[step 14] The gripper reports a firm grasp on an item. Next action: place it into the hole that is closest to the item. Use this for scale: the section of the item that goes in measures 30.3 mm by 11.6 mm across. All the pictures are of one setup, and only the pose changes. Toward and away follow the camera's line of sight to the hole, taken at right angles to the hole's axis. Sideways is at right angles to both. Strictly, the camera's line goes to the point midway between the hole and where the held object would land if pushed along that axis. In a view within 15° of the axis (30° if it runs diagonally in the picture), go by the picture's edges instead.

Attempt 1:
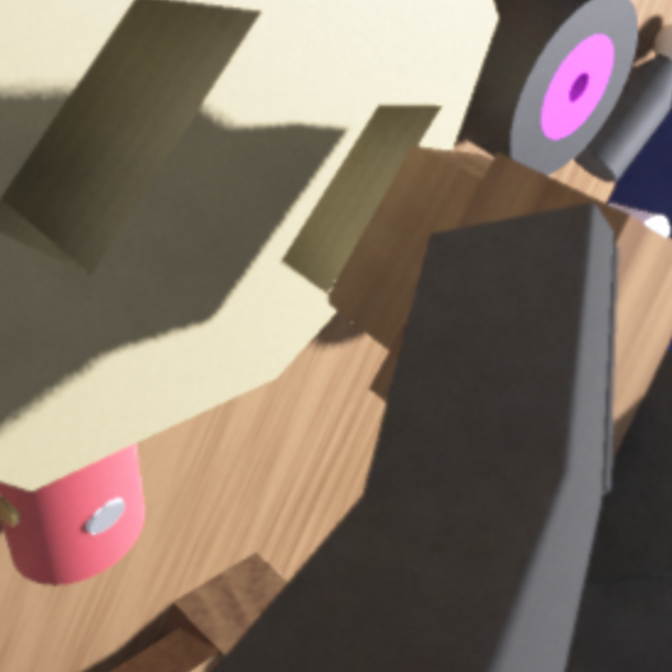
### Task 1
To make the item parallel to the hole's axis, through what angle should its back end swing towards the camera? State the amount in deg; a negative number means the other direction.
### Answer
-17
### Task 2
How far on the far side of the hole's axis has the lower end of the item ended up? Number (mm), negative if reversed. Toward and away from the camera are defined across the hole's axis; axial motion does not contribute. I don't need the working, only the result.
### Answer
-6.7
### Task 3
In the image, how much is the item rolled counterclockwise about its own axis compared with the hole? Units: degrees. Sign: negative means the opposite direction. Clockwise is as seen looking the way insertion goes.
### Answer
-2
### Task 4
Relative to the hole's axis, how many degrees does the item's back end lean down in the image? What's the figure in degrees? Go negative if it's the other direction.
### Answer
-2
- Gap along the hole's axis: 13.6 mm

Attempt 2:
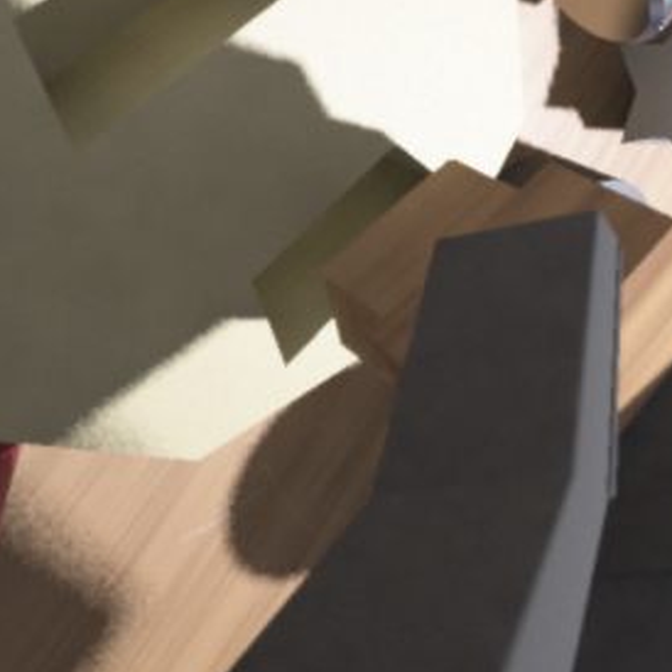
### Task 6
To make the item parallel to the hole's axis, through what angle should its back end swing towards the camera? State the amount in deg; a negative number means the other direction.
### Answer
-2
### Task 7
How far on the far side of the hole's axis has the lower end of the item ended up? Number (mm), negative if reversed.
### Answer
+1.1
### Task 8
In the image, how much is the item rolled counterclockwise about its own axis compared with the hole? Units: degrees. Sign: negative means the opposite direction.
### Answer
-3
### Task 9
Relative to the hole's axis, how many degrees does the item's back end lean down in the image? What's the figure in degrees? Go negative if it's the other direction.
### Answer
+2
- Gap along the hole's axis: 6.9 mm

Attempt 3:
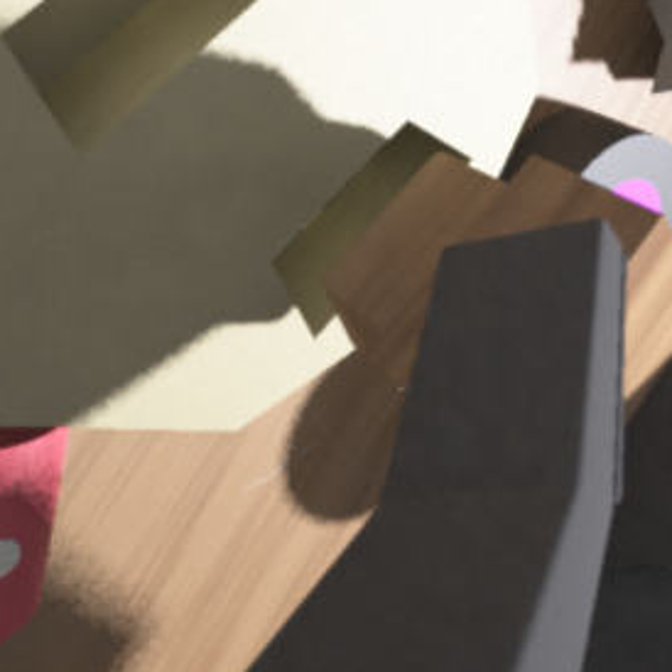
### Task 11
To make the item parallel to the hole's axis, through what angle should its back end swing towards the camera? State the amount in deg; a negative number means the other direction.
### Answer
0
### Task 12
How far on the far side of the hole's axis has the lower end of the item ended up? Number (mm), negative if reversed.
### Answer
0.0
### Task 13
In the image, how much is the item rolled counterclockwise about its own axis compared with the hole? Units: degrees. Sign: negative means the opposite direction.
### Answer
0
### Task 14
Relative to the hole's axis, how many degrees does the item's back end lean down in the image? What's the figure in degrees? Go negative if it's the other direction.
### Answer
0
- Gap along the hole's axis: 7.2 mm

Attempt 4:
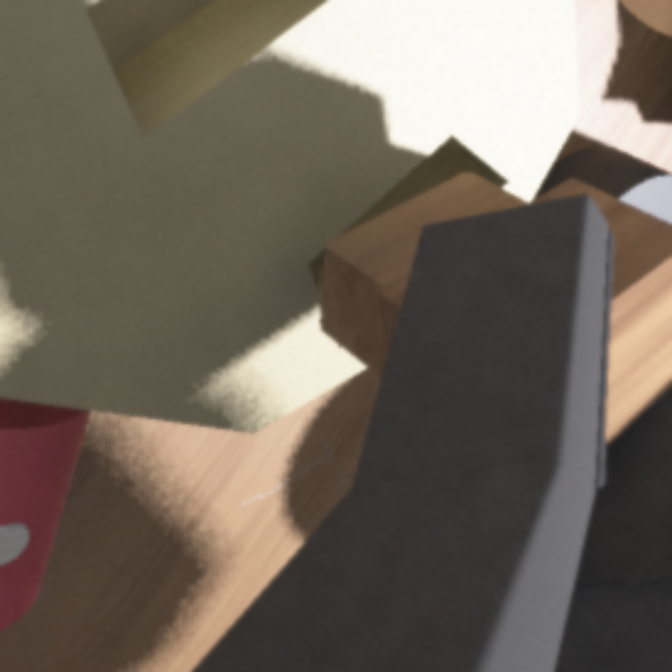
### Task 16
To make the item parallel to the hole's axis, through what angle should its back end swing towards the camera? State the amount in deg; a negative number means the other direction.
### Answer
+1
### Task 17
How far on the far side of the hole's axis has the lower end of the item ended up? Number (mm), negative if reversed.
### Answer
-2.6
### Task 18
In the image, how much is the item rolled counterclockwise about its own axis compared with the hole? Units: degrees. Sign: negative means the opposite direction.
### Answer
-21
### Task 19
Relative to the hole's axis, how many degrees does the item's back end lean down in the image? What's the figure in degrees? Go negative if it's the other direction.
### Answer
-2
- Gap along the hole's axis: 3.3 mm

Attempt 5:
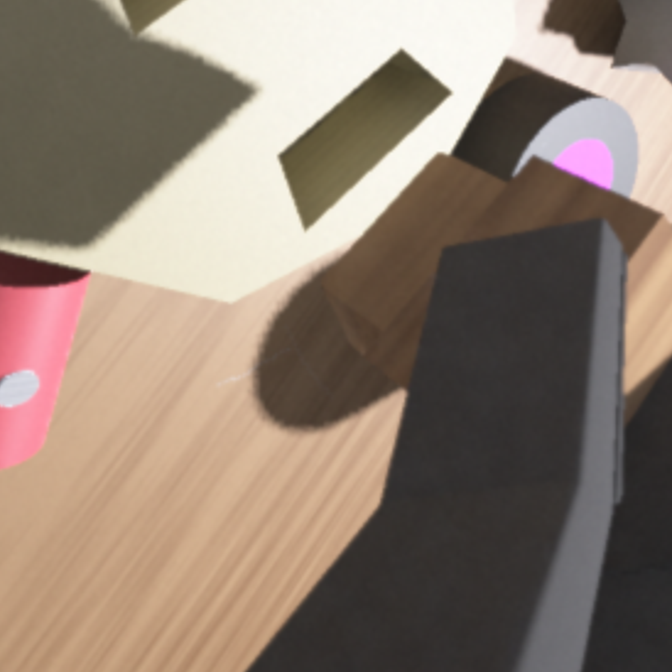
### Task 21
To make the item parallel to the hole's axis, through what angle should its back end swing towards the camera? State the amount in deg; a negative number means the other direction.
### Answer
-2
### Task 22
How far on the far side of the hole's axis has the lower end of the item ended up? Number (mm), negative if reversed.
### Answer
-7.1
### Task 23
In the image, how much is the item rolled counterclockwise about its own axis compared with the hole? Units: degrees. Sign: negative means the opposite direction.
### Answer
+5
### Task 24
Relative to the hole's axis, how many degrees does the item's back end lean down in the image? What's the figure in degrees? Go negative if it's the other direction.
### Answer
-1
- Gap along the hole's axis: 27.6 mm

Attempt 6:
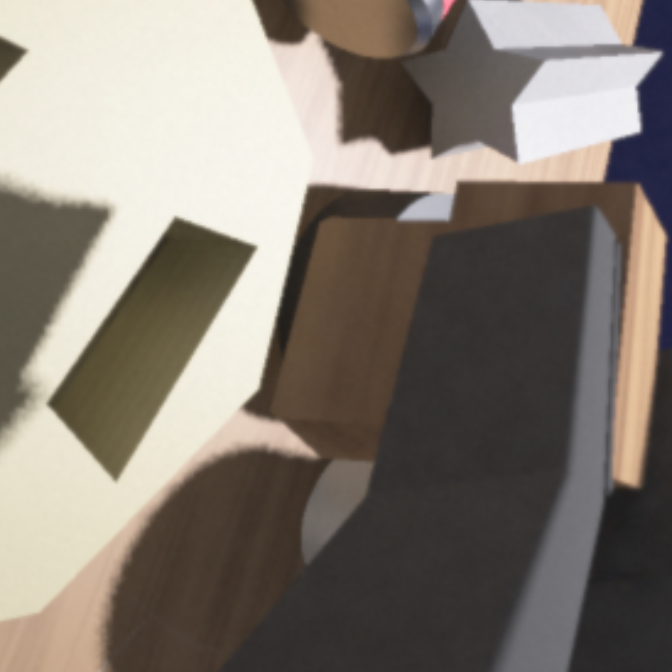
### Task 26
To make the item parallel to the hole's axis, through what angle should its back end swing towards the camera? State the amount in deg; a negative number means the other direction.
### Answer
+11
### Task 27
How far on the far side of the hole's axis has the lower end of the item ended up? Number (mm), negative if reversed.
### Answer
+0.6
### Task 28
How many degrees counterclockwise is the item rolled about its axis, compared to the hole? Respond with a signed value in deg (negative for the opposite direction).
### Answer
+13
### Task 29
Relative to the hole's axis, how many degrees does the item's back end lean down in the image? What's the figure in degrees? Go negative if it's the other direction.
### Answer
-5
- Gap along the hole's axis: 26.7 mm

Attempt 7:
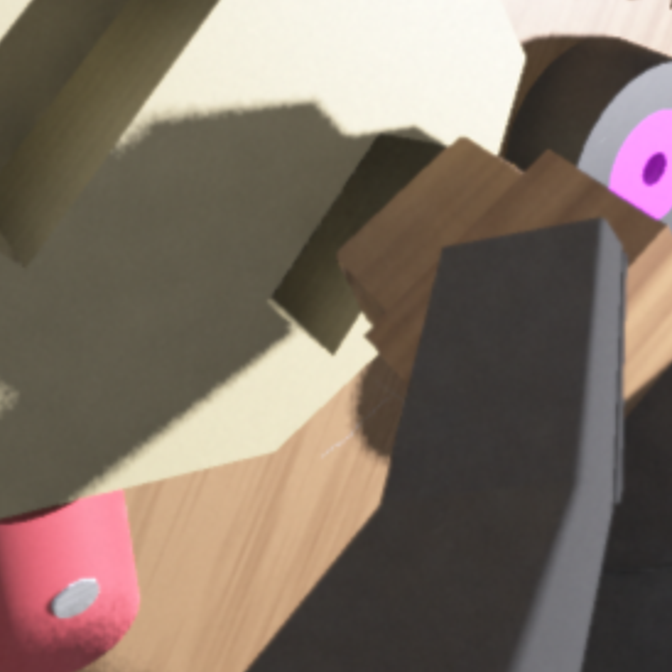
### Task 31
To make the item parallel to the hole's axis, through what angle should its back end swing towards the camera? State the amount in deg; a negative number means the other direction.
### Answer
-1
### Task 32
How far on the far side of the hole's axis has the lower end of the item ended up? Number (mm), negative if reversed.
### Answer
+2.5
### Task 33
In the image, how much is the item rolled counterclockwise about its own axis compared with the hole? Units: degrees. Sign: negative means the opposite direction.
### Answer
-15
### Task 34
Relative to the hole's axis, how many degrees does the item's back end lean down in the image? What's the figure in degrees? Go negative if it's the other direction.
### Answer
+4
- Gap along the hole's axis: 3.8 mm

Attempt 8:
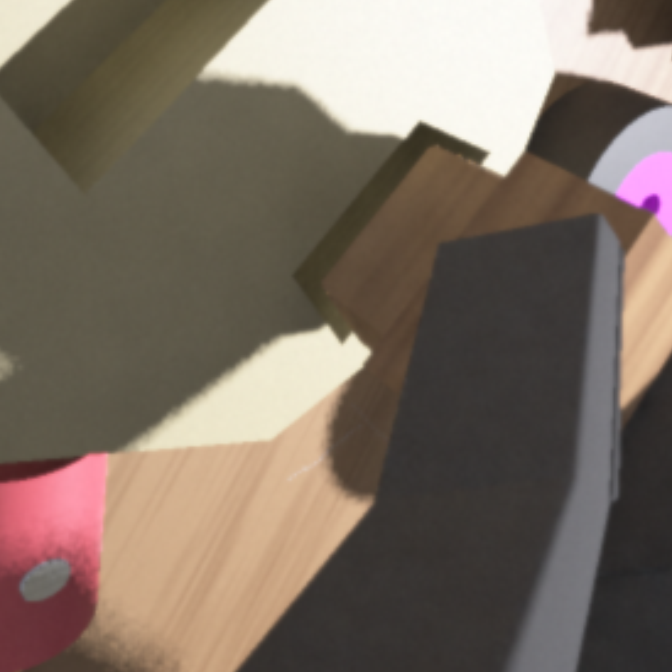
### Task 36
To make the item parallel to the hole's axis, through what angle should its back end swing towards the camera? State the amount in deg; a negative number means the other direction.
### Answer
0
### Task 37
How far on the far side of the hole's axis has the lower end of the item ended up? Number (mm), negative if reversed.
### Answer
-0.5
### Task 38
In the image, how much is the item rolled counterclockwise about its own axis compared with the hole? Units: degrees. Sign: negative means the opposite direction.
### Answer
0
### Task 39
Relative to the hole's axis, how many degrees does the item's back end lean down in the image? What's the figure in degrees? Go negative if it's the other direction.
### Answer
0
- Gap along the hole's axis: 3.4 mm
